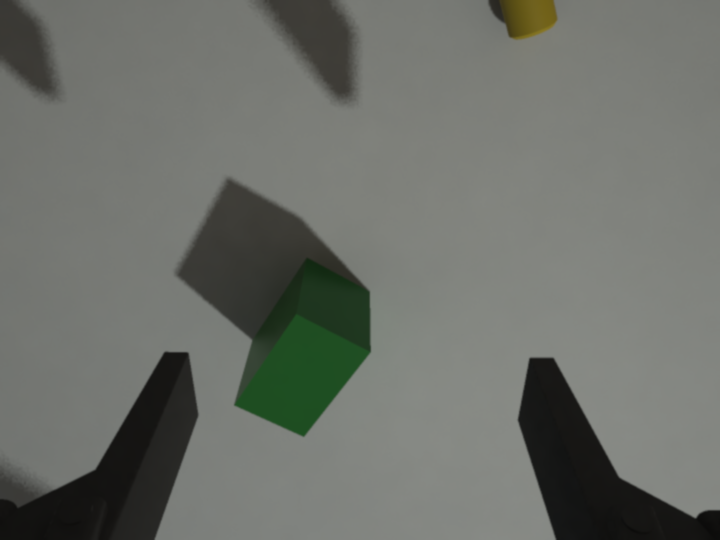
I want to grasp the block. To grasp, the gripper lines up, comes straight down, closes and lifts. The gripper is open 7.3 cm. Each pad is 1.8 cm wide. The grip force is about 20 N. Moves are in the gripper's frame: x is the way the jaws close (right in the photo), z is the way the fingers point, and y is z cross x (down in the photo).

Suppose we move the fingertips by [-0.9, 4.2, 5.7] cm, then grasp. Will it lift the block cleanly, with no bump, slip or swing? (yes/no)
yes
